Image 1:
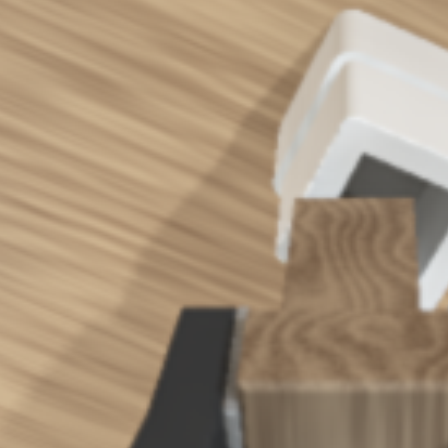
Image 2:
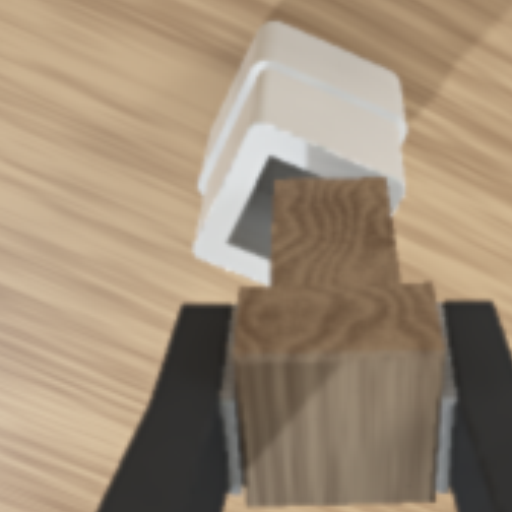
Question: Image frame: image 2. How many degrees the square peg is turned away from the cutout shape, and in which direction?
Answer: 26° counterclockwise

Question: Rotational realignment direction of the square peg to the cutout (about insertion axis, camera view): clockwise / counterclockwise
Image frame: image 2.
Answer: clockwise

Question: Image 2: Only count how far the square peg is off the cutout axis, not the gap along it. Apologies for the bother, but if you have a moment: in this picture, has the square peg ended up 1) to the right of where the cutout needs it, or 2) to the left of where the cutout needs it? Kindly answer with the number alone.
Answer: 1

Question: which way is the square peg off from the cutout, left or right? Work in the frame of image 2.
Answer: right

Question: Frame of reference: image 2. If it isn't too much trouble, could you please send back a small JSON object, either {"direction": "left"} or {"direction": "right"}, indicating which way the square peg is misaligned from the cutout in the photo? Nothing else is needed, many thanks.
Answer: {"direction": "right"}

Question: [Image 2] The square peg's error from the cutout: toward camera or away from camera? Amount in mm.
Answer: Toward camera, 2.5 mm.

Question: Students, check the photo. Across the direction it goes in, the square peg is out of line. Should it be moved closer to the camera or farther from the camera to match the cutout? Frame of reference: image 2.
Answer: Farther
